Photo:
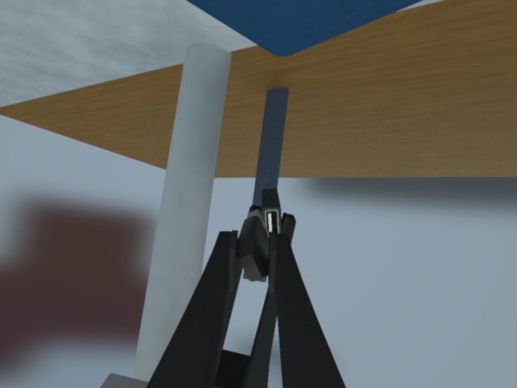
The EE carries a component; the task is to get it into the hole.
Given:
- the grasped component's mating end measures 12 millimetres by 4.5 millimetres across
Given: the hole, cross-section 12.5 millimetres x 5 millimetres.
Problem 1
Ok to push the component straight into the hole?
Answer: Not yet. Swing the component's back end 3° right, pivoting on its leading end. Twist it 20° clockwise, as seen from its back end. Move the component 6 mm right and 6 mm farther from the camera. Then slide it straight in.

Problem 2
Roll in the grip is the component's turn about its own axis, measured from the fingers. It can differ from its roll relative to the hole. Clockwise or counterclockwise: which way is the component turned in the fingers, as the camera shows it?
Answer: counterclockwise

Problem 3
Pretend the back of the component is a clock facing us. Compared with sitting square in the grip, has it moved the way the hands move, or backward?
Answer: It has moved backward, 26°.
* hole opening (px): [272, 223]
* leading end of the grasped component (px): [259, 223]
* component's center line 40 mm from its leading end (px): [251, 262]
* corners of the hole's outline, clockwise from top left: [265, 211], [276, 210], [278, 235], [267, 236]
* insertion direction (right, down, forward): [0.00, -0.23, 0.97]
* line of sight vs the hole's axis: 18°
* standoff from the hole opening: 17 mm
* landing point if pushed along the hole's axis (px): [259, 212]
